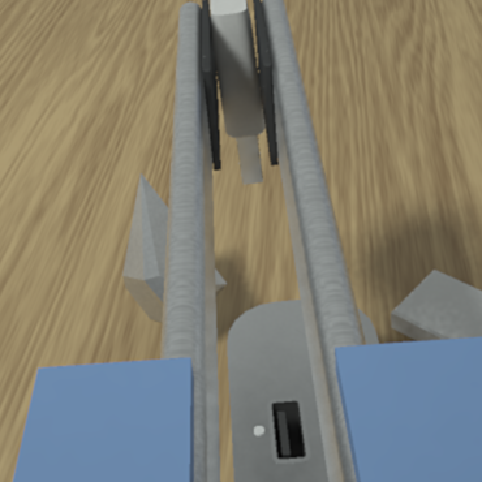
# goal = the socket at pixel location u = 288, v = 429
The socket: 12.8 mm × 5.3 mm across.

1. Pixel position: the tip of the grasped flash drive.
(251, 169)

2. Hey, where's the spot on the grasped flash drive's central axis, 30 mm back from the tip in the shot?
(233, 42)

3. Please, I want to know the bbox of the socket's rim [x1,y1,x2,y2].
[271, 400, 306, 460]

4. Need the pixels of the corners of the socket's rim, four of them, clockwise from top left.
(271, 402), (298, 400), (306, 457), (277, 460)

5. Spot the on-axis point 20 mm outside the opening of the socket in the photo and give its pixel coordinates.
(280, 350)

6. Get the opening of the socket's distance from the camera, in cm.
16.8 cm

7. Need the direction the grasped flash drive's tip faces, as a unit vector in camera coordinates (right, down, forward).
[0.15, 0.90, 0.41]

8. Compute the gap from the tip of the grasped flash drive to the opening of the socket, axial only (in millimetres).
31.0 mm

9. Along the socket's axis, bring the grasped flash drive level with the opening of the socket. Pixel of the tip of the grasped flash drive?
(263, 280)

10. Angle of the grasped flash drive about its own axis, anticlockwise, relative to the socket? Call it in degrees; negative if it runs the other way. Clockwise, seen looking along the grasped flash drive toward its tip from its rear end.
-0.6

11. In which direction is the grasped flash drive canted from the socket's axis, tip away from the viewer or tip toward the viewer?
toward

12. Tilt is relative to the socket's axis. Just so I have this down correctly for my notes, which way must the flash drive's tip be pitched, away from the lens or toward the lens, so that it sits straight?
Away

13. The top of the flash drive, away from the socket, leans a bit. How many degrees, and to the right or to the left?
1.8° to the left

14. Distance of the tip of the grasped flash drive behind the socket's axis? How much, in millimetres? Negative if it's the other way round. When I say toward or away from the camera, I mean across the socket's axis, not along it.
41.5

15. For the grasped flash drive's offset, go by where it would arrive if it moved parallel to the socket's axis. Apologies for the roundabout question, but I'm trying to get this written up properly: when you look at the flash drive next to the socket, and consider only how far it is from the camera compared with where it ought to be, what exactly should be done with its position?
Move it closer to the camera
